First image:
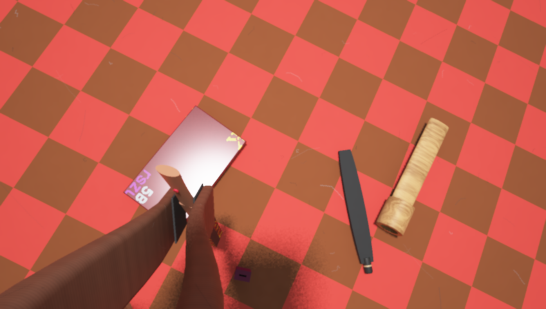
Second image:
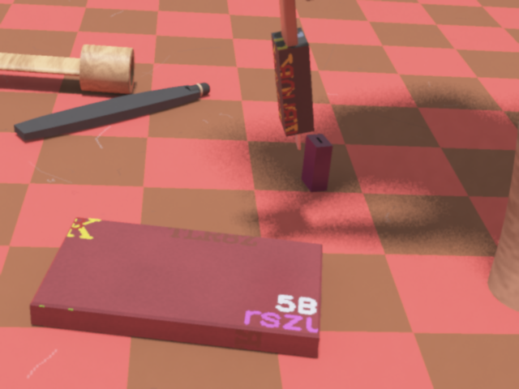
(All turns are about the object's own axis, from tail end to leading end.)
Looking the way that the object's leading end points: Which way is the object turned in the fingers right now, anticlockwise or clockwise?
clockwise
